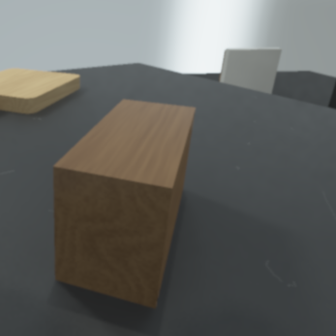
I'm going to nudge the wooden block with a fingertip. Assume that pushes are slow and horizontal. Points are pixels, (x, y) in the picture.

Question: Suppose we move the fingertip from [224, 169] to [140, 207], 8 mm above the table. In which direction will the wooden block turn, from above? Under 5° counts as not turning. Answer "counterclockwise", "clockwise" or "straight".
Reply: counterclockwise
